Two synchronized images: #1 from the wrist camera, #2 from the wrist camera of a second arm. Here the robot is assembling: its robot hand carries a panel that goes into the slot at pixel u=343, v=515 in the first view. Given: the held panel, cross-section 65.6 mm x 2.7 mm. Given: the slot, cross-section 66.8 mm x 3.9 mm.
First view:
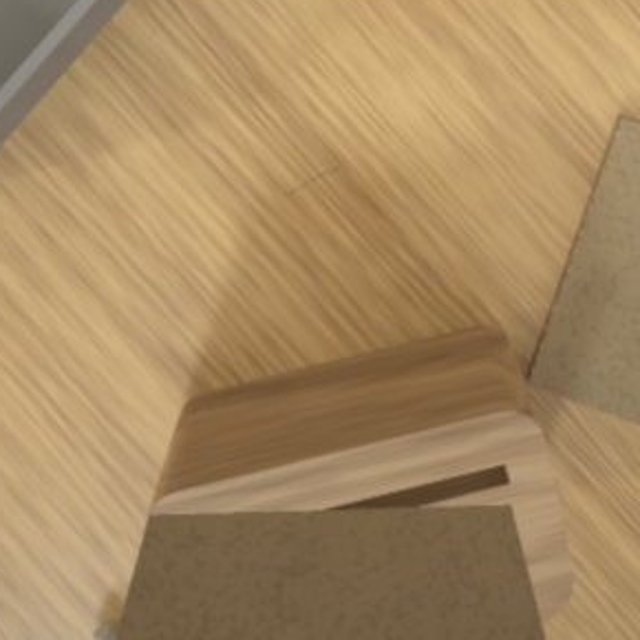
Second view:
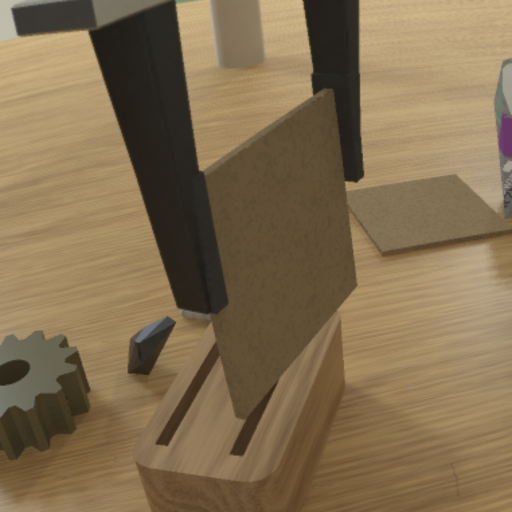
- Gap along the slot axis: 11.7 mm
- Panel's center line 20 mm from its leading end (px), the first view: [331, 630]

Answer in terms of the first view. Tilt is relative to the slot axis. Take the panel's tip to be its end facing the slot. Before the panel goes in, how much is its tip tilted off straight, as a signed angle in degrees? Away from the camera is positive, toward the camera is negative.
-3°

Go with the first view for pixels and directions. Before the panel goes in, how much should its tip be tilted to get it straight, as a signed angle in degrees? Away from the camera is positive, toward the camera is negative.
+3°
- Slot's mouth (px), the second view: [274, 376]

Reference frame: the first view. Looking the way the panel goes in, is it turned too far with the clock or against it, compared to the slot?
With it

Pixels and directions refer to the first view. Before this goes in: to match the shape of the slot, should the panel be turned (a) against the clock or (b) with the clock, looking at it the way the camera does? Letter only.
a
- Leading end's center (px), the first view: [332, 516]
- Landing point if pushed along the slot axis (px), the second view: [306, 379]
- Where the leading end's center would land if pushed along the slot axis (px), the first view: [333, 466]

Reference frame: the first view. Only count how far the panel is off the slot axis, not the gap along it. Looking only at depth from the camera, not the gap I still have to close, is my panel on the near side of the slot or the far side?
It's on the near side.

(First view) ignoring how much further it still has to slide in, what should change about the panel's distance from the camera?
make it farther
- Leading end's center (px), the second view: [302, 345]
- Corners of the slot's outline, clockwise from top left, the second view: [299, 311], [311, 312], [243, 456], [228, 454]
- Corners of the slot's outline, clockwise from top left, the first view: [173, 546], [506, 463], [510, 483], [177, 567]
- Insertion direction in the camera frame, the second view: [0.07, 0.76, 0.65]

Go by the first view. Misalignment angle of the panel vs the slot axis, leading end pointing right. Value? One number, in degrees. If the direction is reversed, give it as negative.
-1
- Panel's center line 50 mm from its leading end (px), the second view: [273, 178]

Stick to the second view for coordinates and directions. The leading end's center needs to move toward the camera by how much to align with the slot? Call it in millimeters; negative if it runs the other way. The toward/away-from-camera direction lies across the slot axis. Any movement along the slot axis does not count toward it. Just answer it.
-3.3

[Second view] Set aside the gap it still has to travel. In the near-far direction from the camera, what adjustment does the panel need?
Move it farther from the camera.

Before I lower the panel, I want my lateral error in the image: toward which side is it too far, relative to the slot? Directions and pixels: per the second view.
The right.

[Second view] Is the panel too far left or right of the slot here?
right
